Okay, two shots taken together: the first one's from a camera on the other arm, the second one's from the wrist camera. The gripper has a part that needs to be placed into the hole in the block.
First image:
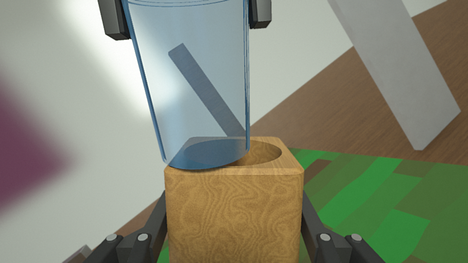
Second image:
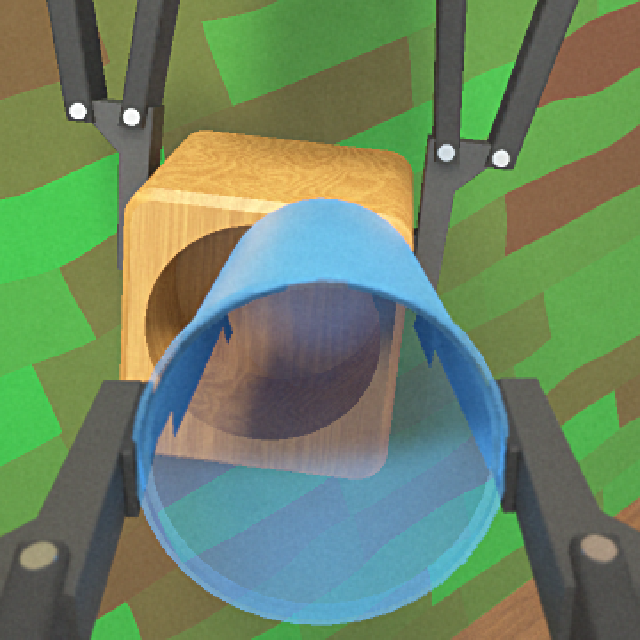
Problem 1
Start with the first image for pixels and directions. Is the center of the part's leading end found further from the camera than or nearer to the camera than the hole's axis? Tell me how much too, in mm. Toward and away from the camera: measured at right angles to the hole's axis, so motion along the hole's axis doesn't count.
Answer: Nearer, 15 mm
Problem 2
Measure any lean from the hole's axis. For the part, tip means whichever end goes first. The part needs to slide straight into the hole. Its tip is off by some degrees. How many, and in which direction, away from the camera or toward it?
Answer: 6.6 degrees, away from the camera.
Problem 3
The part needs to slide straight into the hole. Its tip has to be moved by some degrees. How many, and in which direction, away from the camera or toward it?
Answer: 6.6 degrees, toward the camera.
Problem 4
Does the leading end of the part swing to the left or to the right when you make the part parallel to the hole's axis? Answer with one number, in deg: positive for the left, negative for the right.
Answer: 5.2
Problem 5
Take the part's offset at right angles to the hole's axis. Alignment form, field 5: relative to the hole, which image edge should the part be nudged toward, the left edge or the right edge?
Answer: Right edge
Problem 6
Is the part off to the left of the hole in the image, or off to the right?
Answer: It's off to the left.
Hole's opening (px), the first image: (232, 150)
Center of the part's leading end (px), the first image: (206, 149)
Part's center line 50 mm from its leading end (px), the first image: (194, 57)
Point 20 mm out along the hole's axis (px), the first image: (232, 118)
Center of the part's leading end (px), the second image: (322, 296)
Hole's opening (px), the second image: (262, 336)
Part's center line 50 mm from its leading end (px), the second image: (322, 379)
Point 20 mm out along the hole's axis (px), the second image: (248, 375)
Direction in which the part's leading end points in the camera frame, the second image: [-0.03, -0.18, 0.98]
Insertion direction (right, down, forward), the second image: [0.06, -0.29, 0.95]
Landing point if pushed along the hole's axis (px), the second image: (324, 288)
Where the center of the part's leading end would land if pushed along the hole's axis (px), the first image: (206, 157)
